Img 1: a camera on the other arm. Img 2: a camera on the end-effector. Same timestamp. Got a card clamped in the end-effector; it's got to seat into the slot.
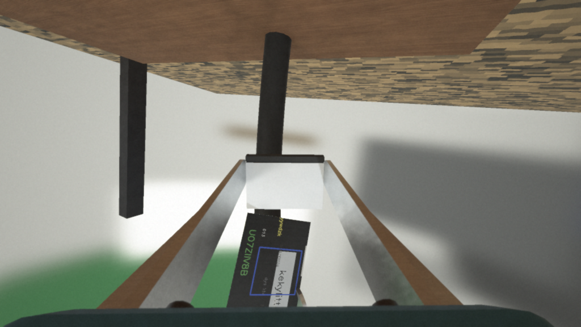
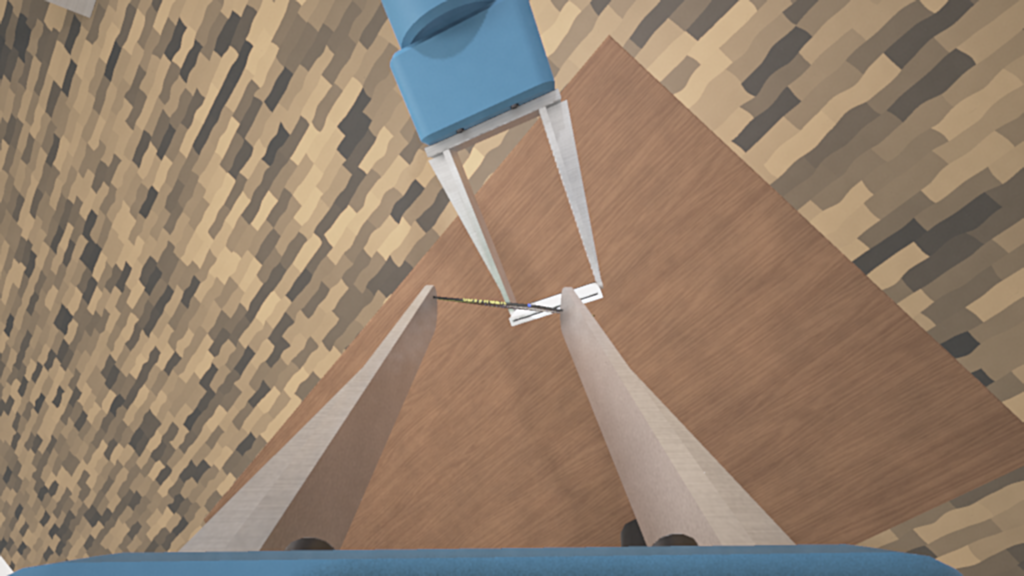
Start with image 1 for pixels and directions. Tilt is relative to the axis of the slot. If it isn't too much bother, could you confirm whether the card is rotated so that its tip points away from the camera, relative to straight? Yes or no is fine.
Yes
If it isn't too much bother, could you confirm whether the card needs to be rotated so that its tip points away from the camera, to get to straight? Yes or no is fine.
No
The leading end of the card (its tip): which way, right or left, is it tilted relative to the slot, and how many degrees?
Right, 11°
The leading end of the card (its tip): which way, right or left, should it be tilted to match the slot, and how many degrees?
Left, 11°
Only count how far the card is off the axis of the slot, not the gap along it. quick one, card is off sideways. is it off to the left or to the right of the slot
to the left
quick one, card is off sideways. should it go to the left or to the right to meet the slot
to the right
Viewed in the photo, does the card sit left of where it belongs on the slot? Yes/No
Yes
